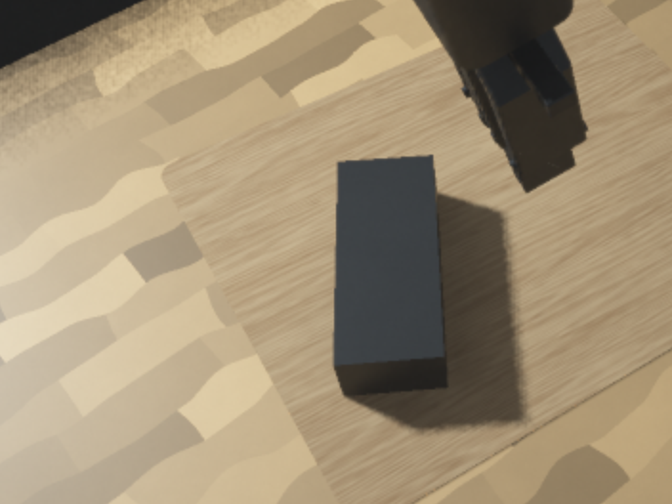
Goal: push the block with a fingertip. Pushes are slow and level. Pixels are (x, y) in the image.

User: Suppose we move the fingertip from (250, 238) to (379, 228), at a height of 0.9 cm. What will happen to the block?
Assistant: It slides, and turns clockwise by about 25° (seen from above).
